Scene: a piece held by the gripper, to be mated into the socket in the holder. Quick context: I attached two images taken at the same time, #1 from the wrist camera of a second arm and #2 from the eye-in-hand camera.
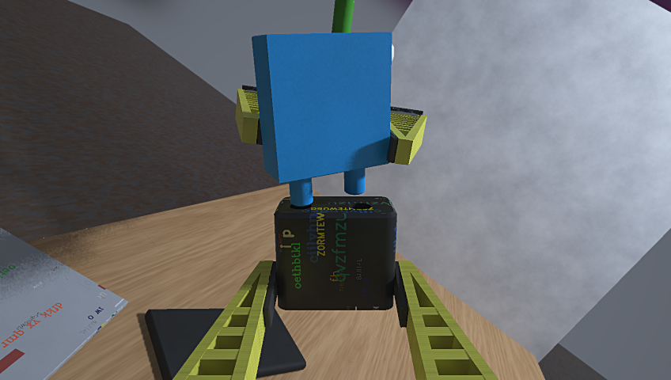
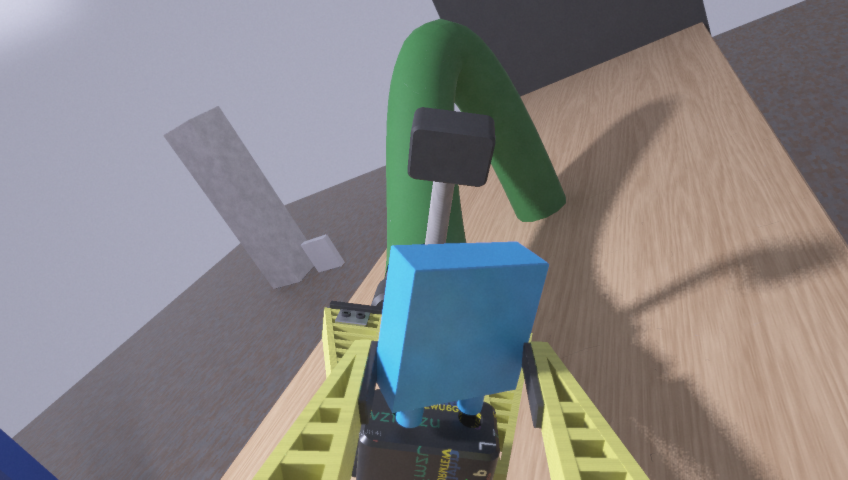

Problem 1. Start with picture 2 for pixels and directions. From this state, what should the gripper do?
Tilt the piece's rear end 6.2 degrees closer to the camera, pivoting on its tip. Turn it 26.3 degrees clockwise, as seen from its rear end. Shift the piece 0.7 mm left and 2.3 mm farther from the camera. Then slide it straight in.
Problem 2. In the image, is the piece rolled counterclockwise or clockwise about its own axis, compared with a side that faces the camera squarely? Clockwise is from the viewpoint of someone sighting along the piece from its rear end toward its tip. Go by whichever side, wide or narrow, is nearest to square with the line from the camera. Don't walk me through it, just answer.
counterclockwise
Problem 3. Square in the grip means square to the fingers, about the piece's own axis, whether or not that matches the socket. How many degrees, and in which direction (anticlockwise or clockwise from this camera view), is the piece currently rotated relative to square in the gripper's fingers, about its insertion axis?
27.2°, anticlockwise
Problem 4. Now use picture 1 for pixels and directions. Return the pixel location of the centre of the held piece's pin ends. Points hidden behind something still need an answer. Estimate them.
[329, 197]
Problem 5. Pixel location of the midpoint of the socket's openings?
[330, 206]
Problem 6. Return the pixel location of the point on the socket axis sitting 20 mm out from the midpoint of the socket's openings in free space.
[329, 151]
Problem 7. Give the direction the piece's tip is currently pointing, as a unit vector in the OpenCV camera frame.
[0.03, 0.93, 0.36]
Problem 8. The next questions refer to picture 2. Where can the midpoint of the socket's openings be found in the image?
[437, 414]
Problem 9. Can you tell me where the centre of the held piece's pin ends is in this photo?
[439, 413]
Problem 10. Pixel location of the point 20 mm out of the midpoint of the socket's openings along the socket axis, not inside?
[445, 367]
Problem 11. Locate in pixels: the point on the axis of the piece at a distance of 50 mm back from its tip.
[468, 273]
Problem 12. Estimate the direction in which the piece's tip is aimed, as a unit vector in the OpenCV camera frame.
[-0.15, 0.92, 0.37]
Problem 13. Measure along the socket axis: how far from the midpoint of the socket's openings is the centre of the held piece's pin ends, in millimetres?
2.8 mm
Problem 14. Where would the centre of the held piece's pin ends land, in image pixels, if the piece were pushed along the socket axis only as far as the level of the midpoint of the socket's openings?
[438, 419]
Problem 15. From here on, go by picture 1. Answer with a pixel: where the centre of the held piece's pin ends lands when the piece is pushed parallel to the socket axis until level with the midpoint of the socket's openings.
[329, 204]
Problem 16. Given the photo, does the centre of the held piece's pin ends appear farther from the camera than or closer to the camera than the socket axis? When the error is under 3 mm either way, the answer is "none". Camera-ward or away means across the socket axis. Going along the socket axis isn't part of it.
none
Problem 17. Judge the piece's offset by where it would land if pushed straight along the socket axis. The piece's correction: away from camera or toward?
Toward the camera.
